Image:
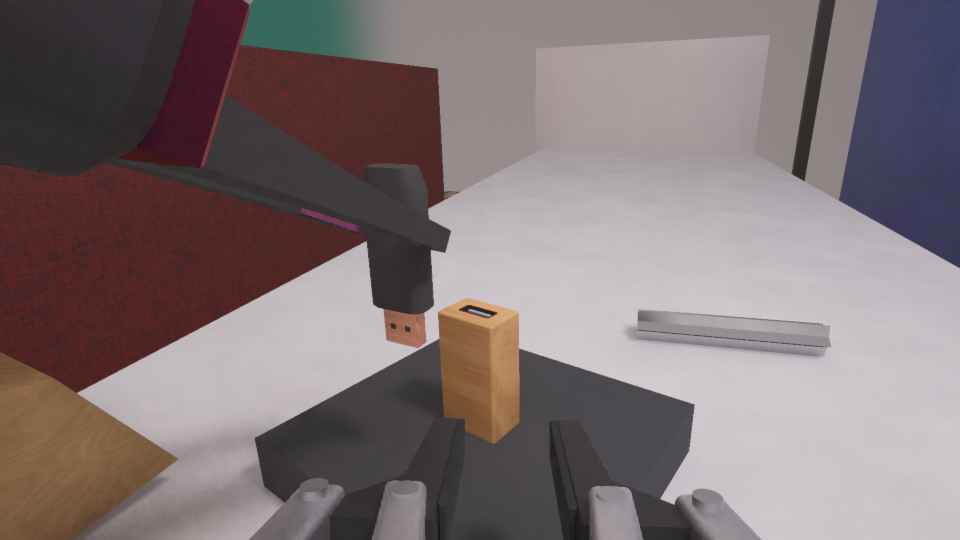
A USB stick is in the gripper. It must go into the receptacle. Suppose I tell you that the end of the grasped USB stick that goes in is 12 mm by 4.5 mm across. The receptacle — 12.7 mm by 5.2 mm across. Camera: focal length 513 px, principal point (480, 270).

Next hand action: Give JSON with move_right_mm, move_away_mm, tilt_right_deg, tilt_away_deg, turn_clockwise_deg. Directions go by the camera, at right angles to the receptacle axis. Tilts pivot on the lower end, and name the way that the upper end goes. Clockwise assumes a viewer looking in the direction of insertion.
{"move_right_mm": 23.9, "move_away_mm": 22.9, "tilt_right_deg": 0, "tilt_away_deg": 1, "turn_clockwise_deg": 10}

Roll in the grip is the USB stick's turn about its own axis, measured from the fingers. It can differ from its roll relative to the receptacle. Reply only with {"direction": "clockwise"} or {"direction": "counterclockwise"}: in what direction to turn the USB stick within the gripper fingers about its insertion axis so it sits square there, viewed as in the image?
{"direction": "clockwise"}

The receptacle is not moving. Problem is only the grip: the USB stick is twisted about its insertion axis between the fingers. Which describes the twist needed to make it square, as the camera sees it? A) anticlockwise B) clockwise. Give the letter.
B

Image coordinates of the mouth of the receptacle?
(478, 311)

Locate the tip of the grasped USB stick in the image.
(406, 341)

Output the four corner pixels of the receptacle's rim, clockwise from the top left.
(459, 309), (468, 305), (496, 313), (487, 318)

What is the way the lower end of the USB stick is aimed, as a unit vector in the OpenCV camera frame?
[0.03, 0.95, 0.33]

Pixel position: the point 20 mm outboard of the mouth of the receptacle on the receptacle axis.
(476, 257)

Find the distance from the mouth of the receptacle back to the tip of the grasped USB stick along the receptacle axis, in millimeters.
1.2

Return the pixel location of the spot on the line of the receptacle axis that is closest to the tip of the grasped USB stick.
(477, 308)

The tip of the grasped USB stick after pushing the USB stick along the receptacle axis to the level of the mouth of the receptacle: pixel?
(406, 345)

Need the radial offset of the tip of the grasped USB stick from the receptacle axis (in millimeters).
33.1

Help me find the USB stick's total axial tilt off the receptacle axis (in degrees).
1
